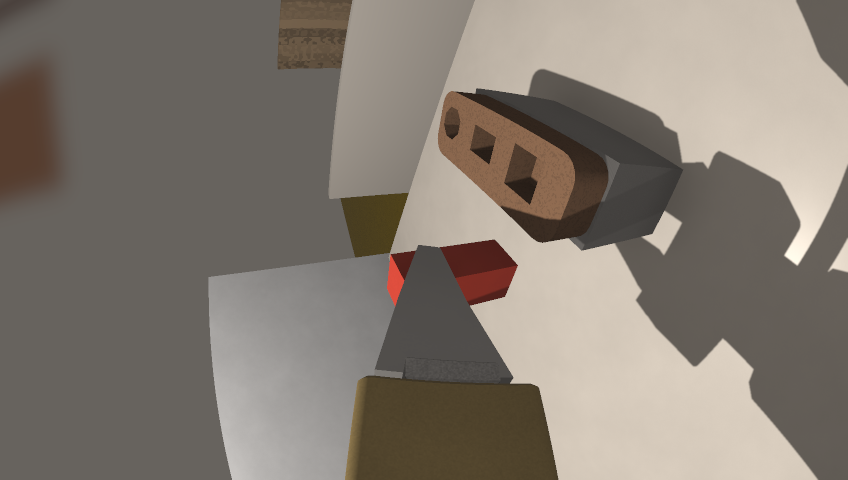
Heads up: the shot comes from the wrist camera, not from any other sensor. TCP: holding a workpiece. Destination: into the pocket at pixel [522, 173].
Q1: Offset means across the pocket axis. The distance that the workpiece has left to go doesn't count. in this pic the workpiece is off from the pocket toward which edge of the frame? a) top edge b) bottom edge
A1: b
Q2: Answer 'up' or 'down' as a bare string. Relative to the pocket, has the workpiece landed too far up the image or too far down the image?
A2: down
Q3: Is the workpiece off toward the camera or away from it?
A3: away
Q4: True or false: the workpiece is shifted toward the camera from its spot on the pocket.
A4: False
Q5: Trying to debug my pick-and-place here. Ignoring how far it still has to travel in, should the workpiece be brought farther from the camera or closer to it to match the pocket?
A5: Closer
